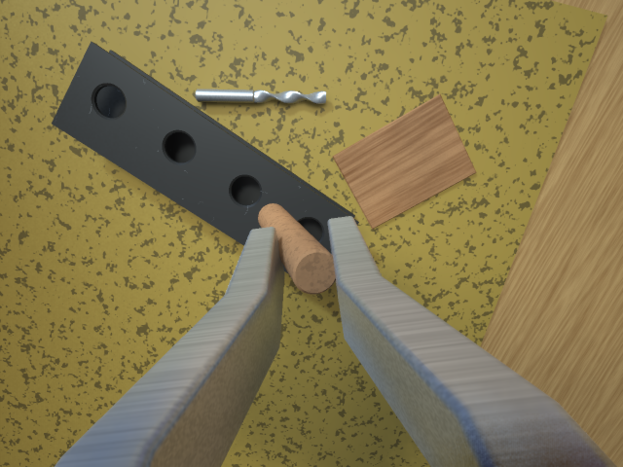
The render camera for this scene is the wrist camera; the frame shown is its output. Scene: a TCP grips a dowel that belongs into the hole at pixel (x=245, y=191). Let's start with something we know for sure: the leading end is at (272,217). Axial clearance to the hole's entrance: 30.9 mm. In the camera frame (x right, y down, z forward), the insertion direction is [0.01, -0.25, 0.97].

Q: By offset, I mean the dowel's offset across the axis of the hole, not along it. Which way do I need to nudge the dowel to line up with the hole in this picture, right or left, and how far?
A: Left, 15.3 mm
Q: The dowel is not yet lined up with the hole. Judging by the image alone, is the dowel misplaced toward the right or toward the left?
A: Toward the right
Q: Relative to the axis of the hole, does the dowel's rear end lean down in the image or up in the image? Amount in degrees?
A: down, 1 degree
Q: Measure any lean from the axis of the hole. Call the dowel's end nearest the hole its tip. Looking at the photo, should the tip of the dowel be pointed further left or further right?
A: It should be pointed further right.
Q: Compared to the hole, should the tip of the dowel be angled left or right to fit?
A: Right.
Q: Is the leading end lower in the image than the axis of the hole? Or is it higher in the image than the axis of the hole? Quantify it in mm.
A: lower, 5.7 mm
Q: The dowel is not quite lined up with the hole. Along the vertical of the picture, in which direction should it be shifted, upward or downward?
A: Upward
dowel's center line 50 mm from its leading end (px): (304,258)
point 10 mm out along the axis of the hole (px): (241,194)
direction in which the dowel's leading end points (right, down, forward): [-0.26, -0.25, 0.93]
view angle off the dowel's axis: 16 degrees
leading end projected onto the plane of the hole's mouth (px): (279,203)
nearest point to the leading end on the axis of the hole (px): (231,202)
